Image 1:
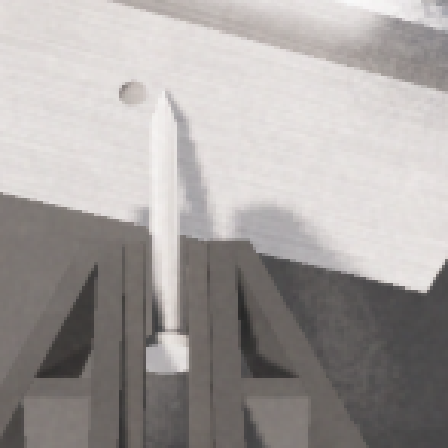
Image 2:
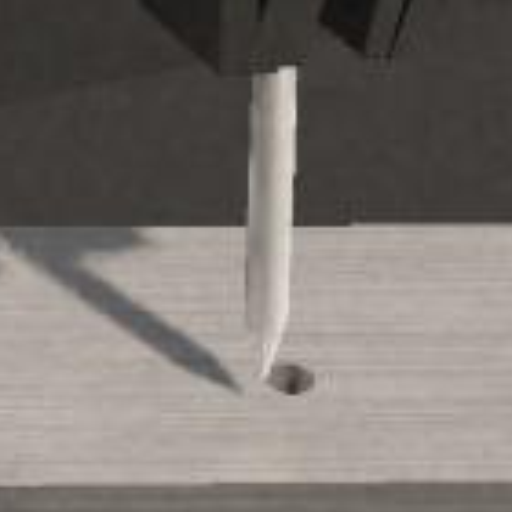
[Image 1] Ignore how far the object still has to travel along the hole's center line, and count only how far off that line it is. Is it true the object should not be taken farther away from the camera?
No
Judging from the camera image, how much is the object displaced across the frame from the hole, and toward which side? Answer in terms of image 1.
2.7 mm toward the right
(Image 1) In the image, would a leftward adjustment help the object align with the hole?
Yes
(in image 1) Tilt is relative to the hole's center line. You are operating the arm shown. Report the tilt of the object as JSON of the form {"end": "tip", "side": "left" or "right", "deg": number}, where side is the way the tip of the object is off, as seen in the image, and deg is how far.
{"end": "tip", "side": "right", "deg": 9}
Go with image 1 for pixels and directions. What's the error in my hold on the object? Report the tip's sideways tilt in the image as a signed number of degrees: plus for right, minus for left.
9°
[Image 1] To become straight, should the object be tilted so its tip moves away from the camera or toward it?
It should be tilted so its tip moves away from the camera.
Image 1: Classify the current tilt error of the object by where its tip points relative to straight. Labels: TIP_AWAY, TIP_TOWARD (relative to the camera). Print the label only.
TIP_TOWARD
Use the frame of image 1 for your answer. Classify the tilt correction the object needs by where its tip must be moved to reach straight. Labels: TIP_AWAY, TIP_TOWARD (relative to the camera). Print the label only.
TIP_AWAY
